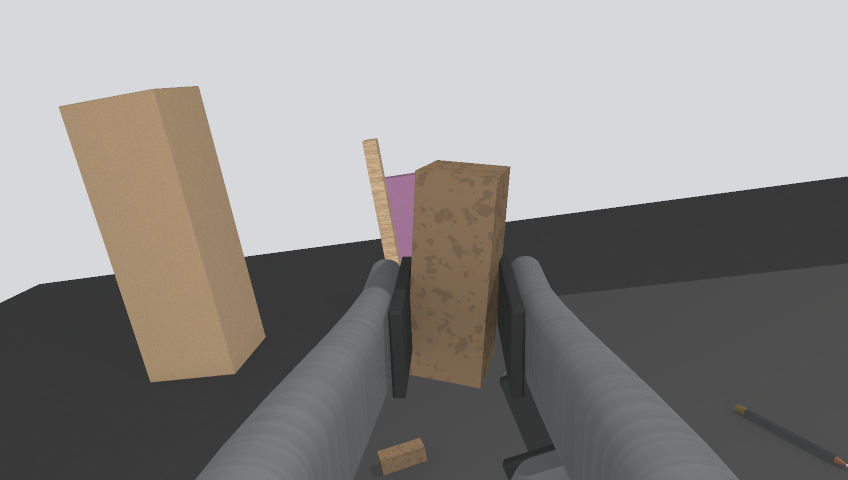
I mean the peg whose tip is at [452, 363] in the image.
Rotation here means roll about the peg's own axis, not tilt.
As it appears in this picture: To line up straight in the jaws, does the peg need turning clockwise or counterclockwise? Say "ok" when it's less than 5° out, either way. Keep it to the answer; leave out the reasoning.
counterclockwise
